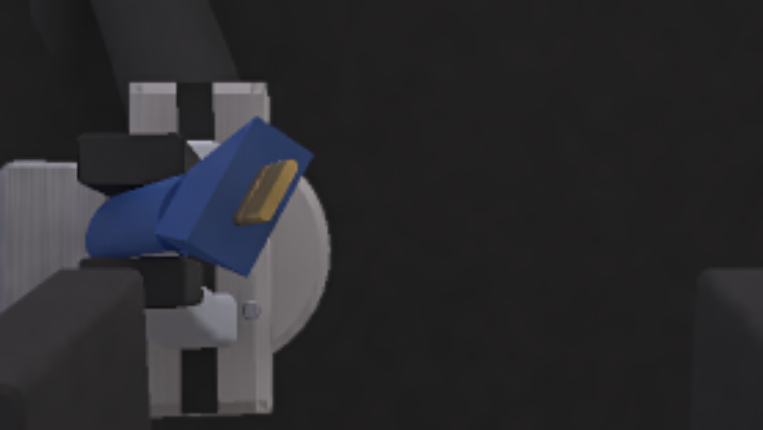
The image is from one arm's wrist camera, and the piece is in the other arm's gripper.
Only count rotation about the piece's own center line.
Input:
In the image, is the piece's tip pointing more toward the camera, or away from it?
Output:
Toward

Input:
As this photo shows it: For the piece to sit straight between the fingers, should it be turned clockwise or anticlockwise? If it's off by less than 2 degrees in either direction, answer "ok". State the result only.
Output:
Anticlockwise

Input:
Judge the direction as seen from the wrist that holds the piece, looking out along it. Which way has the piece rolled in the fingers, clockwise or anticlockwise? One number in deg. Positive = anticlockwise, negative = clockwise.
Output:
31
